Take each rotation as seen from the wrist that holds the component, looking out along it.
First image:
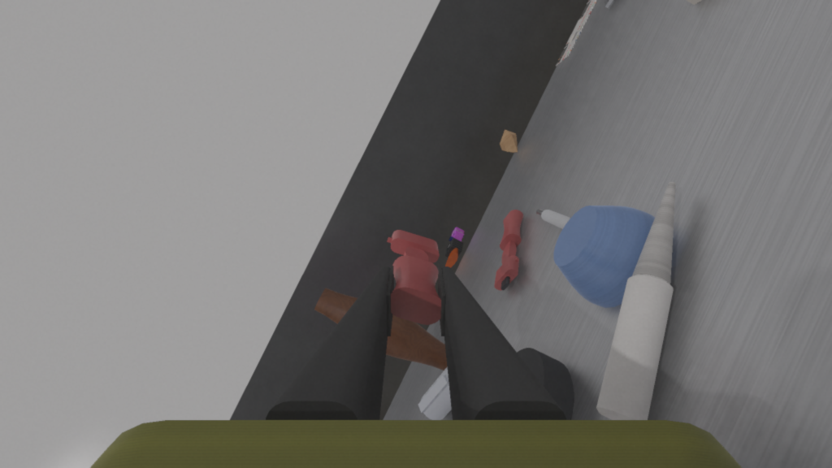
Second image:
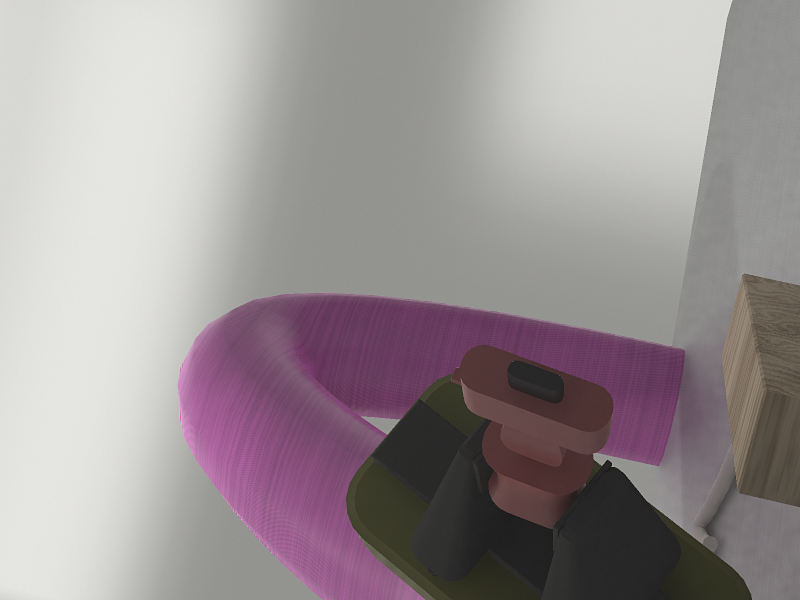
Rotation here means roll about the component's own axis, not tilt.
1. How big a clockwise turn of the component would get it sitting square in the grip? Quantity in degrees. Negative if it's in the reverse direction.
-18

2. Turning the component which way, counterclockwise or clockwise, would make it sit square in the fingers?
counterclockwise
